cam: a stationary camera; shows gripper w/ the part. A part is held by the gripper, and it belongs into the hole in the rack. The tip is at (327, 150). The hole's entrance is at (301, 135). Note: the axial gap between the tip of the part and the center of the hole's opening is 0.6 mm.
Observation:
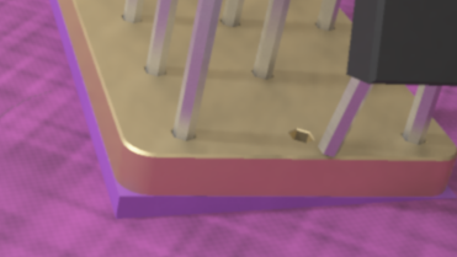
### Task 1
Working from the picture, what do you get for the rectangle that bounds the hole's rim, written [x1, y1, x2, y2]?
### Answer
[289, 129, 313, 142]

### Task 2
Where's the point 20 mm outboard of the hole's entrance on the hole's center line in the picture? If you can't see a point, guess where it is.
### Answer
(320, 63)

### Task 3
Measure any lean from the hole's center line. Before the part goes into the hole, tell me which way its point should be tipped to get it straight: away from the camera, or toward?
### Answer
Toward

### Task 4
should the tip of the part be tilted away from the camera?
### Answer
no

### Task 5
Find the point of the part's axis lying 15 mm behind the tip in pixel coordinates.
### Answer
(351, 102)

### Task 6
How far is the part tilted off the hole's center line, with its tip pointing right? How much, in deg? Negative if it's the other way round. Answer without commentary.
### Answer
-8

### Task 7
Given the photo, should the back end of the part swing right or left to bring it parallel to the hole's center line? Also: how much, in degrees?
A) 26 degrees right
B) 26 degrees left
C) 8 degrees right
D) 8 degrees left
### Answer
D

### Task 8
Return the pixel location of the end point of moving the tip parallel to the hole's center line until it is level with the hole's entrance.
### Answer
(327, 152)

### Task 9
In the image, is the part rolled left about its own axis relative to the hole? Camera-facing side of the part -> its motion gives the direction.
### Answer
no

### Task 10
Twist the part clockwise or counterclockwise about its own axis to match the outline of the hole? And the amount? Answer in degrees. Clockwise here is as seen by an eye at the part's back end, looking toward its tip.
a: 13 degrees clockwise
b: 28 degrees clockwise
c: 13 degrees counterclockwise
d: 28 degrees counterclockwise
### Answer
a

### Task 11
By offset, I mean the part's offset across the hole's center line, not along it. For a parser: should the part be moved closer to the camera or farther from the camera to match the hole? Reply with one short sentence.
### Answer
It should be moved farther from the camera.

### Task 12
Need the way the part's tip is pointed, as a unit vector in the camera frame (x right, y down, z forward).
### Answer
[-0.22, 0.76, 0.61]

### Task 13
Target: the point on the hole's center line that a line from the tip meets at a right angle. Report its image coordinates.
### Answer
(301, 133)
